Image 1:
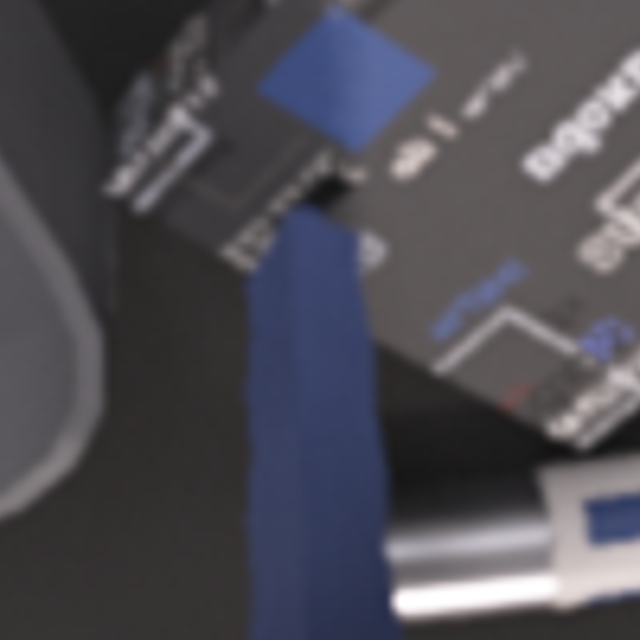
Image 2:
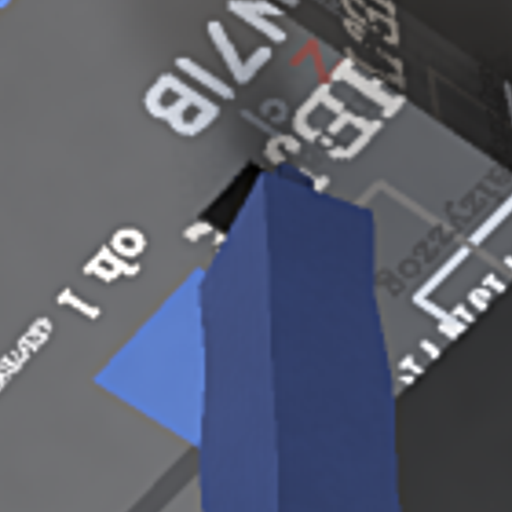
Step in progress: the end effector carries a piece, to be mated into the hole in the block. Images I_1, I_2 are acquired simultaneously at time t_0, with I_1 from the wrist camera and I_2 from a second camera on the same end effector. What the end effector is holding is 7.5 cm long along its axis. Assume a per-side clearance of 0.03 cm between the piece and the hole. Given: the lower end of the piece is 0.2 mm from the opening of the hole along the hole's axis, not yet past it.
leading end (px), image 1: x=301, y=212
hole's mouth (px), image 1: x=325, y=194
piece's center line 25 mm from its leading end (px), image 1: x=310, y=388
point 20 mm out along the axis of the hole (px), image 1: x=339, y=340
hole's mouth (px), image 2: x=243, y=201
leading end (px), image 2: x=281, y=176
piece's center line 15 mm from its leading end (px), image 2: x=290, y=335
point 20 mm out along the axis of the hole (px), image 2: x=244, y=405
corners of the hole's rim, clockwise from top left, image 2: x=250, y=162, x=286, y=187, x=236, y=240, x=200, y=216
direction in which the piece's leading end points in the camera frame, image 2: [-0.01, -0.43, 0.90]
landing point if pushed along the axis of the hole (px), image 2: x=281, y=174
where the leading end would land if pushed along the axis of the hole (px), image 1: x=300, y=211
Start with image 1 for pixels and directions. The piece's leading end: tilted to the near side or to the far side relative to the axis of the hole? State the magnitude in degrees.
4° to the far side
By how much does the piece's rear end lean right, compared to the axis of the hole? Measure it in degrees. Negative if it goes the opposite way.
-1
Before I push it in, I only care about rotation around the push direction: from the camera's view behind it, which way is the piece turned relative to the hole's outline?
Counterclockwise
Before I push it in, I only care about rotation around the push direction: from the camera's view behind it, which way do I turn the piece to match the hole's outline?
Clockwise
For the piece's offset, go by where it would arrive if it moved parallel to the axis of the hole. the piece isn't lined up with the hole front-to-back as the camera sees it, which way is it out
back, away from the camera
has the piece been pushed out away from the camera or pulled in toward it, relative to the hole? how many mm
pushed out away from the camera, 2 mm
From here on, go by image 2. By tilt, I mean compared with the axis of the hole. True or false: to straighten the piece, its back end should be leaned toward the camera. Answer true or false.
true
